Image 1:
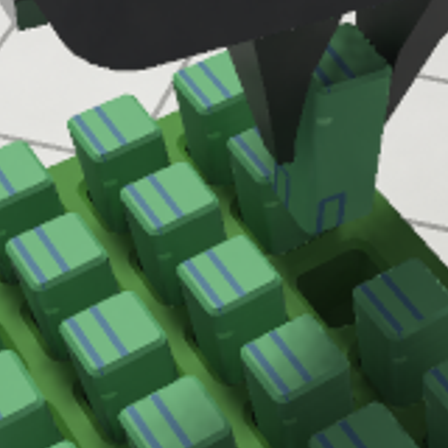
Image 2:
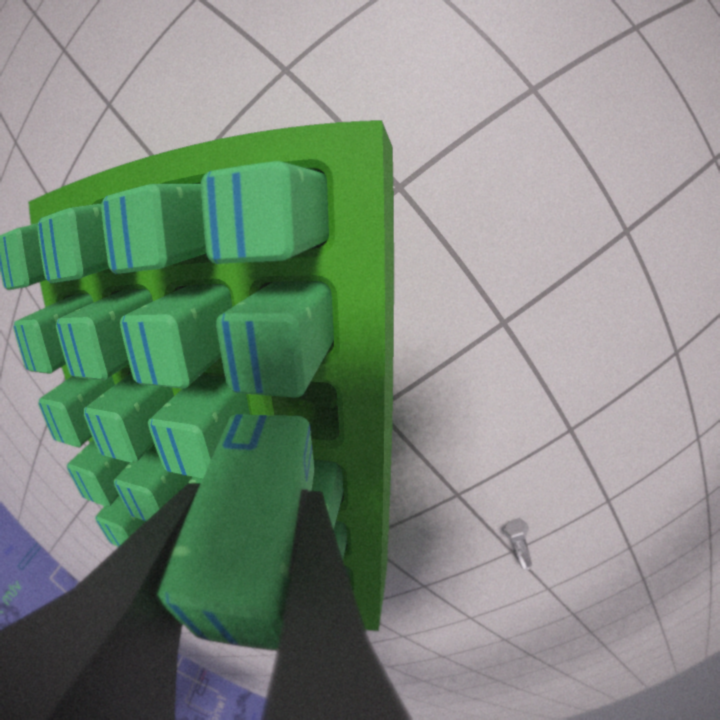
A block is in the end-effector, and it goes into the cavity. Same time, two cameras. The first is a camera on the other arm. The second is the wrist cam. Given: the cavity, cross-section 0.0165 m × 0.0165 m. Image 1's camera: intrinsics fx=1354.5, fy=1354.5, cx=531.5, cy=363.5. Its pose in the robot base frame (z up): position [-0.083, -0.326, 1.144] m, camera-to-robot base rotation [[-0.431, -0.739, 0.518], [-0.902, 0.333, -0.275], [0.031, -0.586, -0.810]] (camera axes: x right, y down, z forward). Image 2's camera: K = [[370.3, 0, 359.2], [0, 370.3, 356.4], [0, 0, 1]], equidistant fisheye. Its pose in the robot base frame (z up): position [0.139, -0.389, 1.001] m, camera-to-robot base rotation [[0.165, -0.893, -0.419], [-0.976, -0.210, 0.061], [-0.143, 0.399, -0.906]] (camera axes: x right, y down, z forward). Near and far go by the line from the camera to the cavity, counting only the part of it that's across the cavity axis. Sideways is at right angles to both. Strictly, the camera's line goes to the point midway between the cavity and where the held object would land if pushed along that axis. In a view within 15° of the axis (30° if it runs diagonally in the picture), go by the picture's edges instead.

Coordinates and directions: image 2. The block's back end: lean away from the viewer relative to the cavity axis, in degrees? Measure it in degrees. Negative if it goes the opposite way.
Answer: 0.0
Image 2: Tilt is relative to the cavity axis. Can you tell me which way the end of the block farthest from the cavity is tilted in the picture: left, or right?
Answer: Right
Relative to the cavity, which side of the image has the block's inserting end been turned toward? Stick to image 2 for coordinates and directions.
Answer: Left
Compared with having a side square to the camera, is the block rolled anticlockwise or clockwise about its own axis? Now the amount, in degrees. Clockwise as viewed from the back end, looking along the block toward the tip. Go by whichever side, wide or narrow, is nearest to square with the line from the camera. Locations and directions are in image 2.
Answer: anticlockwise, 19.4°
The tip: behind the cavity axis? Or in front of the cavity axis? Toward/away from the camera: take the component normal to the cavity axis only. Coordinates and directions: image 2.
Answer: in front
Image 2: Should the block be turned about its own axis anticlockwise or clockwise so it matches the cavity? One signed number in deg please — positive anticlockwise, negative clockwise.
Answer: 1.7
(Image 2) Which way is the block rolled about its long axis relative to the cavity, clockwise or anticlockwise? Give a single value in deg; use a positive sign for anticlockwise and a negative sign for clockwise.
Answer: -1.7
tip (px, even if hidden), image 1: [322, 201]
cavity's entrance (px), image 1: [345, 282]
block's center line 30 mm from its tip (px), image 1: [333, 84]
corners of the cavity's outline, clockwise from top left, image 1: [288, 275], [358, 239], [401, 290], [331, 327]
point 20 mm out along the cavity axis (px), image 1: [336, 216]
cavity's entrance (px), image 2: [303, 414]
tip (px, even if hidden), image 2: [273, 443]
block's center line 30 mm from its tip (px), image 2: [237, 585]
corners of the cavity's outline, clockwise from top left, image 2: [266, 382], [334, 386], [338, 445], [275, 439]
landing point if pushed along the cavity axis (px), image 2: [301, 394]
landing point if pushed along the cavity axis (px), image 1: [331, 265]
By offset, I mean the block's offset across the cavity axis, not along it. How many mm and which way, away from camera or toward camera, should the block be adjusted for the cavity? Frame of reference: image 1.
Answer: 5.1 mm toward the camera.
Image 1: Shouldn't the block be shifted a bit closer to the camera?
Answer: Yes
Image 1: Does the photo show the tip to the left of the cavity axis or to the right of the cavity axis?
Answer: left
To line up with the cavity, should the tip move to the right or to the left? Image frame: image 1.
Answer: right
